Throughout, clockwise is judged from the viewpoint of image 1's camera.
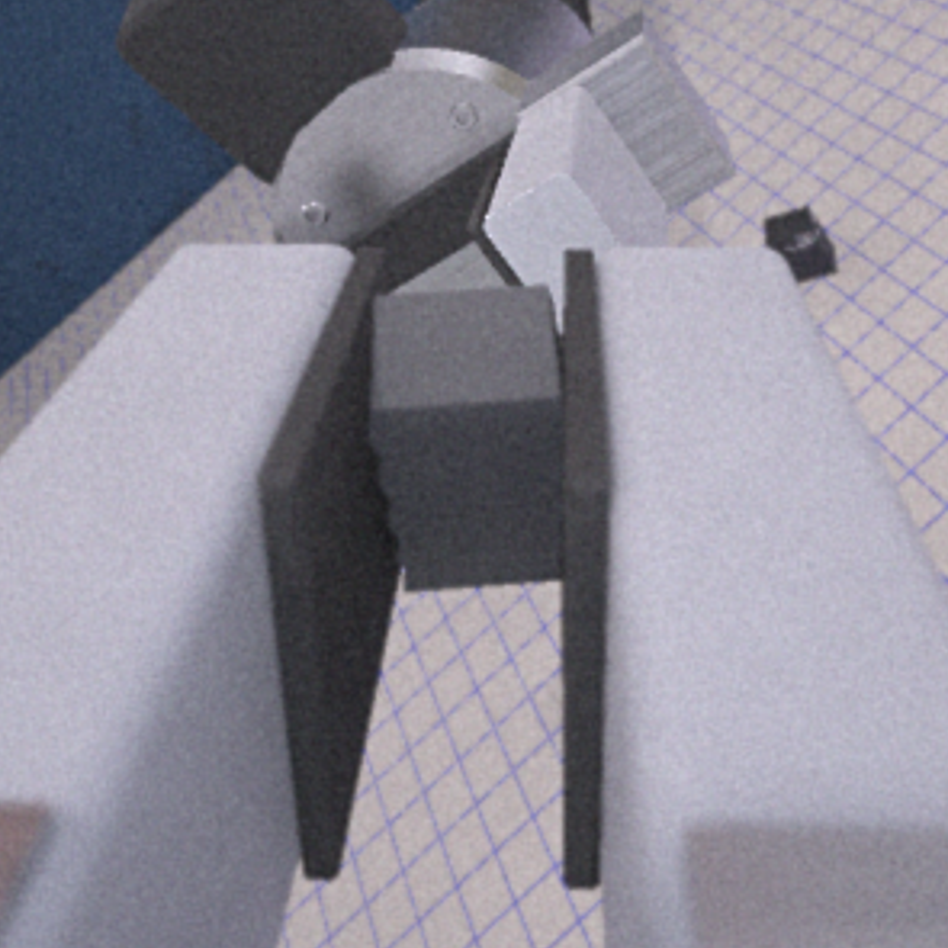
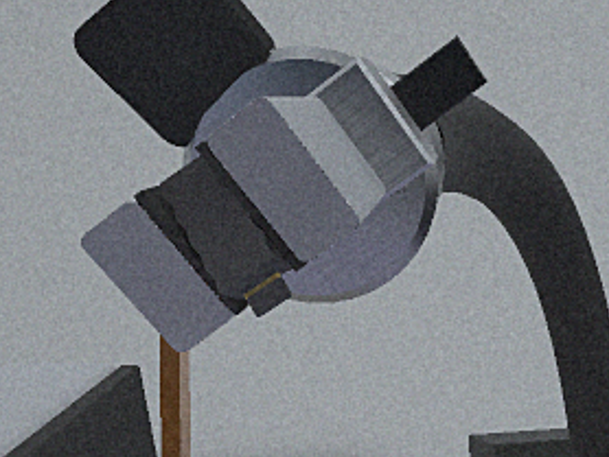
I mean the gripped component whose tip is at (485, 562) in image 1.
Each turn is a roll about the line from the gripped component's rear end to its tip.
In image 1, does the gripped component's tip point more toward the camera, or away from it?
away
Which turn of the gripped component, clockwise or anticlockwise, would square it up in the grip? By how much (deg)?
6 degrees clockwise
